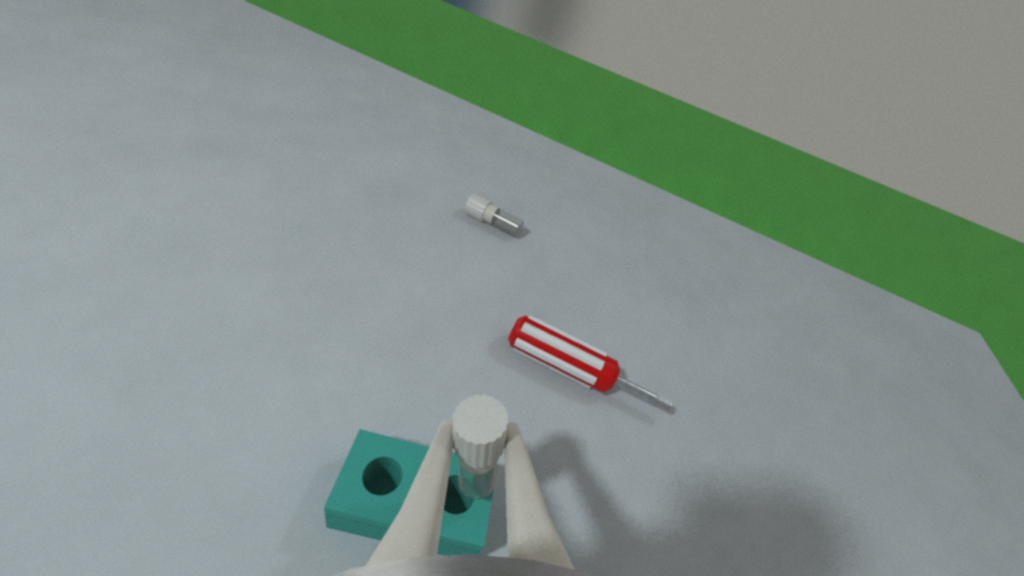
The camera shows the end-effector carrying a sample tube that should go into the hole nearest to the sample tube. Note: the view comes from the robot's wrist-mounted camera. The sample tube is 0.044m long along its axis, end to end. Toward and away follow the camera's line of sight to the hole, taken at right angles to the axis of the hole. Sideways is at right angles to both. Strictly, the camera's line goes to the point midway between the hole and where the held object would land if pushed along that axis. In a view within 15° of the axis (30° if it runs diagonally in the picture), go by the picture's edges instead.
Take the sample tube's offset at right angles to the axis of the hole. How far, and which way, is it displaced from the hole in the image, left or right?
5.1 mm right
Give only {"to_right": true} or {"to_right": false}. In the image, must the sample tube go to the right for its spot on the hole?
{"to_right": false}
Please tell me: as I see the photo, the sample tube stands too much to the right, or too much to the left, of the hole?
Too much to the right
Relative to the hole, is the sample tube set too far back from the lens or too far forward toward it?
Too far back from the lens, 3.4 mm.
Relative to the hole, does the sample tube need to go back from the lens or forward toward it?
Forward toward the lens, 3.4 mm.
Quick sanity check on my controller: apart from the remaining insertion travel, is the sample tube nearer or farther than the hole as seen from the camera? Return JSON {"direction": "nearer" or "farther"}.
{"direction": "farther"}
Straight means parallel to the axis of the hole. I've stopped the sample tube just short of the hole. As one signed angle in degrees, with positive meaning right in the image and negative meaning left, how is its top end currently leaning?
-10°
